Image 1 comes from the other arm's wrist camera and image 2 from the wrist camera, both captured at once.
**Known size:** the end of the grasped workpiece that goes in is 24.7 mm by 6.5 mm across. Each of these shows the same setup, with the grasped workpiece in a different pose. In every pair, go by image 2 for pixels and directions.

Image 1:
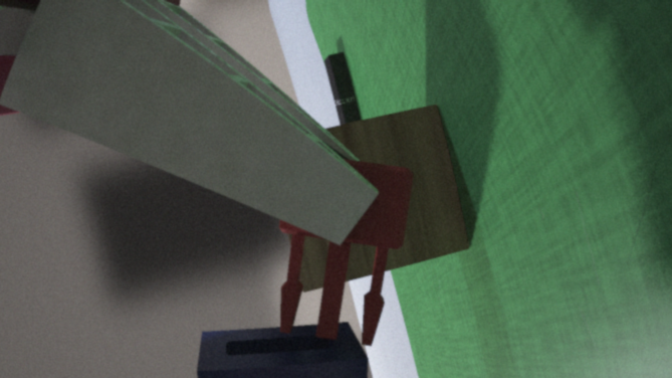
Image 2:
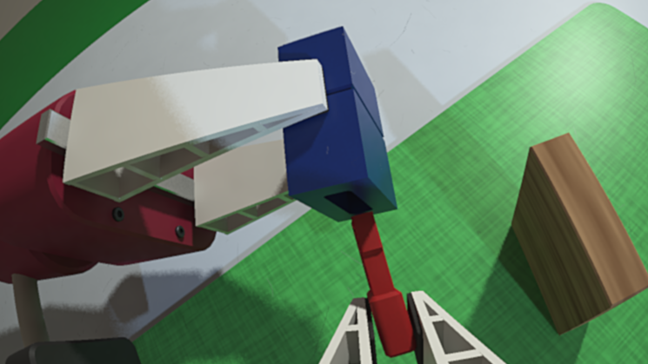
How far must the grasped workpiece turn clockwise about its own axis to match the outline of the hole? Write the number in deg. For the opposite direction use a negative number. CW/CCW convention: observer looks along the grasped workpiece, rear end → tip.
-15

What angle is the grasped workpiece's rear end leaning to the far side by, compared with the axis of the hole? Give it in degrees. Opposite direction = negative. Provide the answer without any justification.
+8

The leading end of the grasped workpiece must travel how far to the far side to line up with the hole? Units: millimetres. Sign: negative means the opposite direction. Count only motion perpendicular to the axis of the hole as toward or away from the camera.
-11.3

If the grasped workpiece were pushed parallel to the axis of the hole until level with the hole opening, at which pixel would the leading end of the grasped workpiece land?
(359, 211)

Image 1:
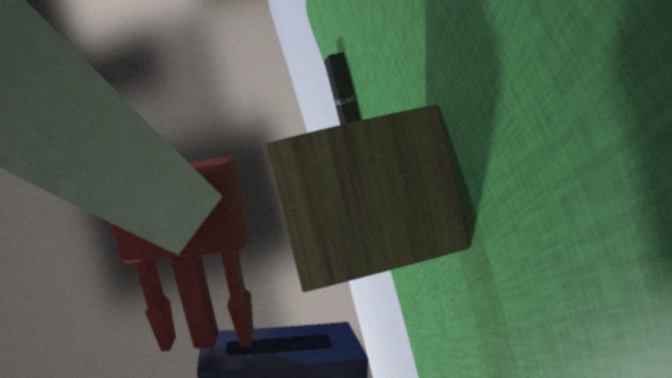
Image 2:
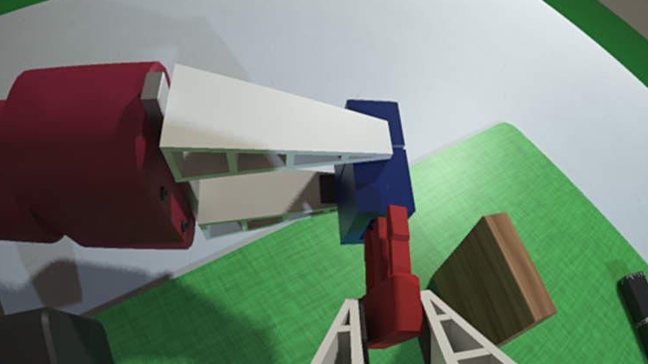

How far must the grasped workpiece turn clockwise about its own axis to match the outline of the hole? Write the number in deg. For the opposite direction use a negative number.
-10

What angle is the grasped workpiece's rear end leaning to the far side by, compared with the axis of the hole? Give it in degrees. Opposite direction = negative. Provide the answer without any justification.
-8

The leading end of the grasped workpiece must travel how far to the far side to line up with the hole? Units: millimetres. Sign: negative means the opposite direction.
+17.0

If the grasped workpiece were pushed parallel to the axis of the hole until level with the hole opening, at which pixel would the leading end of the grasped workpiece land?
(383, 213)

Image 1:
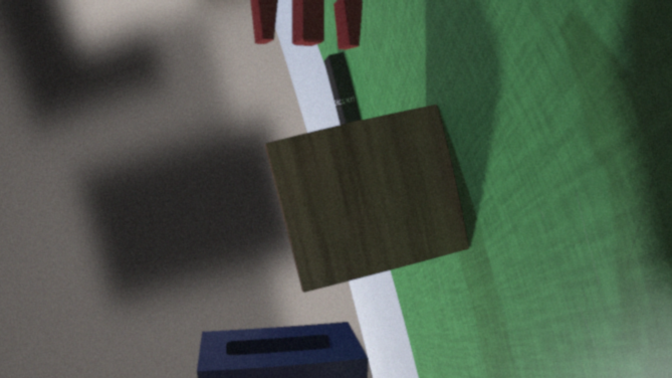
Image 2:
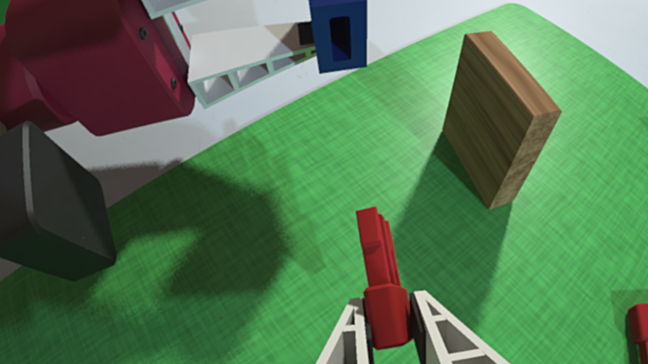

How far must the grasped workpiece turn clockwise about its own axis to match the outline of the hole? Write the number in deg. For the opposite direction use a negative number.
+14

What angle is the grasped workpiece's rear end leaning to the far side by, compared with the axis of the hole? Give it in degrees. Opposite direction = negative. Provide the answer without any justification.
+2

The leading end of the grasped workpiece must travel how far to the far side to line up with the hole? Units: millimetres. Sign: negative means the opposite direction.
-8.5

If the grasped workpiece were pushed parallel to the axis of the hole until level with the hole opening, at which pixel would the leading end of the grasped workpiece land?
(342, 54)

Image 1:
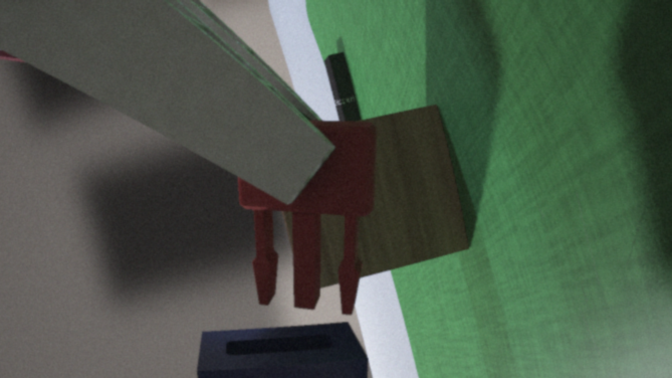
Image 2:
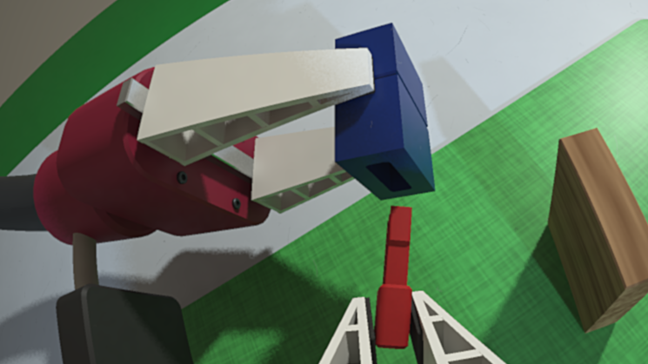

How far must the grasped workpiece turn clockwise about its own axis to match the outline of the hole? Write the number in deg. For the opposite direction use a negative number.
-22

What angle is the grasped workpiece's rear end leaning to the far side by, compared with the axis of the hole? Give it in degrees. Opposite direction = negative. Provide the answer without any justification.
+2

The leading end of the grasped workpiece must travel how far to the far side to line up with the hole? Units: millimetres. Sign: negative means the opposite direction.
-6.7

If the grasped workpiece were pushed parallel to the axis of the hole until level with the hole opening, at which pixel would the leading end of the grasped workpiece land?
(396, 185)

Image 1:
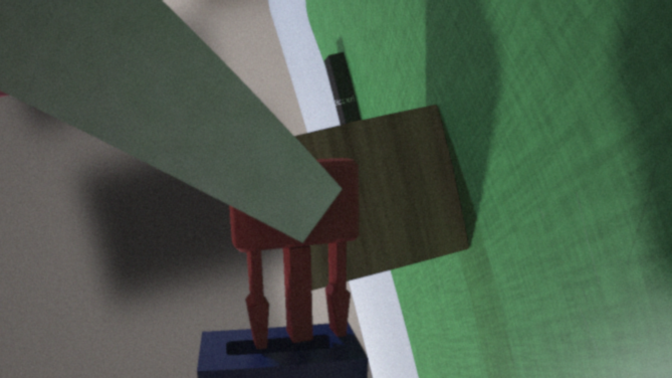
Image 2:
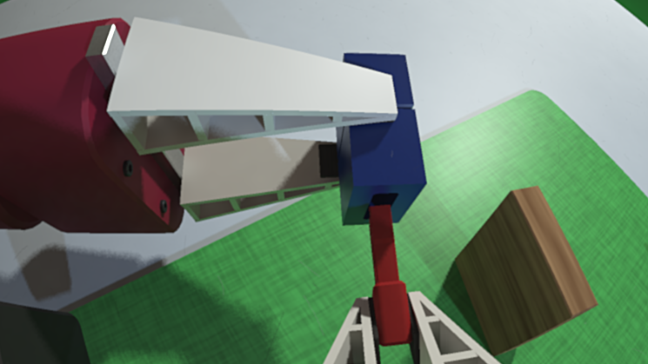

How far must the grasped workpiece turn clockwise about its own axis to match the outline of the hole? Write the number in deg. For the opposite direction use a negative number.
+8

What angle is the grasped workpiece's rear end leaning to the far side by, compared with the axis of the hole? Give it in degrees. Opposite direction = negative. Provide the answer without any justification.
-1

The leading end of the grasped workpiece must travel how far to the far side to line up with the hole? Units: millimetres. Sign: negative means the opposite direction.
-5.0

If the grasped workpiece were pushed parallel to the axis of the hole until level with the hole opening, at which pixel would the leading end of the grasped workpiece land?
(378, 212)

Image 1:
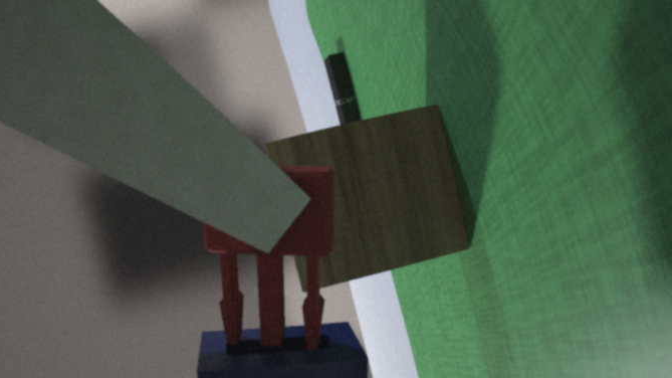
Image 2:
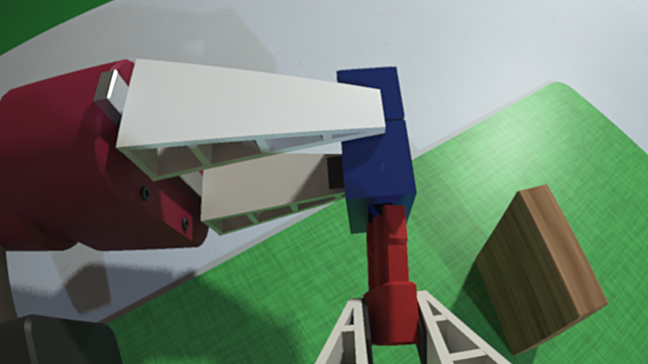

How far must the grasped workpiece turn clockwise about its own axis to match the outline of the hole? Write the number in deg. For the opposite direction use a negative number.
-15

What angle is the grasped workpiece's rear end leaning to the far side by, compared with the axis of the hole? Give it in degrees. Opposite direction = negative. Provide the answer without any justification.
0

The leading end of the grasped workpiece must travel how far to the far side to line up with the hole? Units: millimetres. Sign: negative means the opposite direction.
+1.2

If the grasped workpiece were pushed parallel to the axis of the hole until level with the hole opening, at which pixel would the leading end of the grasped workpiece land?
(384, 214)
